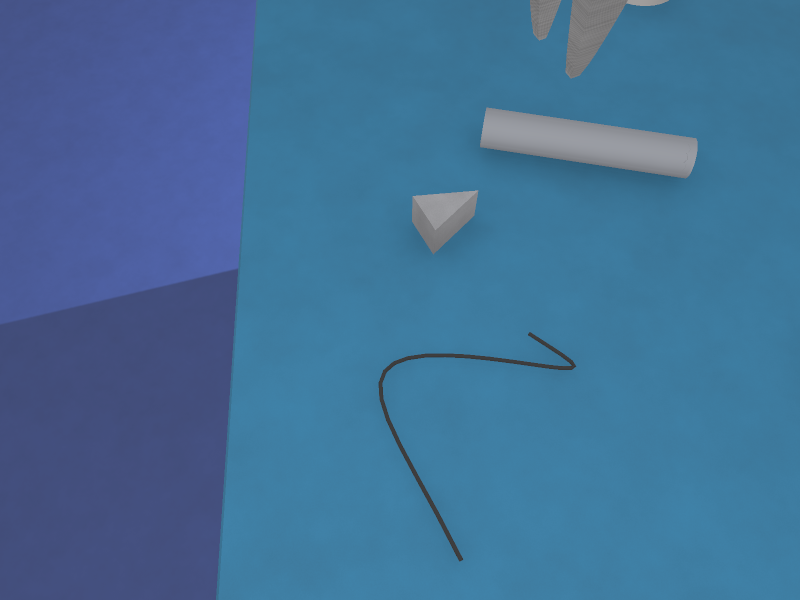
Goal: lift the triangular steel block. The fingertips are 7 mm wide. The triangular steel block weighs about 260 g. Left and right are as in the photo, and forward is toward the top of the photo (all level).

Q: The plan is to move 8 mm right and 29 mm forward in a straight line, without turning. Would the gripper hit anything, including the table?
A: No
